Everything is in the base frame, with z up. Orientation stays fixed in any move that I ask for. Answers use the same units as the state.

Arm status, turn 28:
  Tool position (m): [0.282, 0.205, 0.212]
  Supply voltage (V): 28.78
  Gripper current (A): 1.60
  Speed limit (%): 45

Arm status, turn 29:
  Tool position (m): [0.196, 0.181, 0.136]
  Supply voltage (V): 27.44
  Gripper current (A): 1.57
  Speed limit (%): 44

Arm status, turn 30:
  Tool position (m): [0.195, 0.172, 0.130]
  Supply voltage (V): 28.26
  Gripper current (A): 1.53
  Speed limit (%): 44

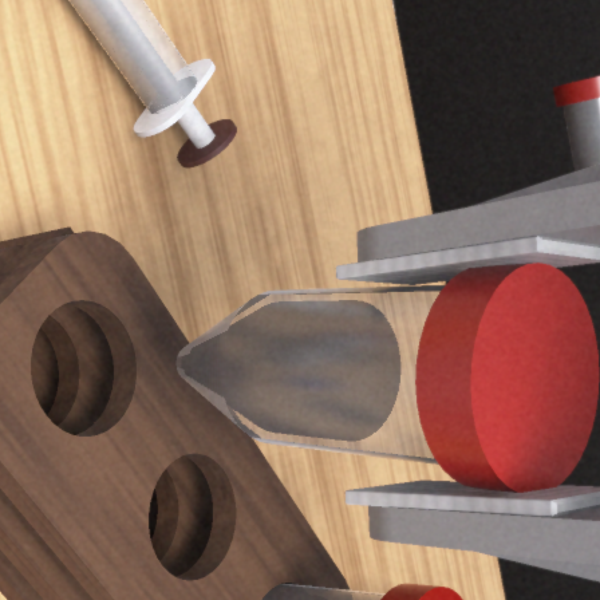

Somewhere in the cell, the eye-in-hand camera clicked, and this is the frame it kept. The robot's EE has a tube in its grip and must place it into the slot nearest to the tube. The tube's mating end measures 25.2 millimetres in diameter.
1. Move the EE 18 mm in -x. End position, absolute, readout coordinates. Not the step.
[0.177, 0.172, 0.130]

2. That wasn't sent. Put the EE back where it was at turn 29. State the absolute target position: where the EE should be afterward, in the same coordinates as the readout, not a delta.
[0.196, 0.181, 0.136]

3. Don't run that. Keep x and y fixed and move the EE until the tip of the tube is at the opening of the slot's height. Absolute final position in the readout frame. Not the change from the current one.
[0.195, 0.172, 0.108]
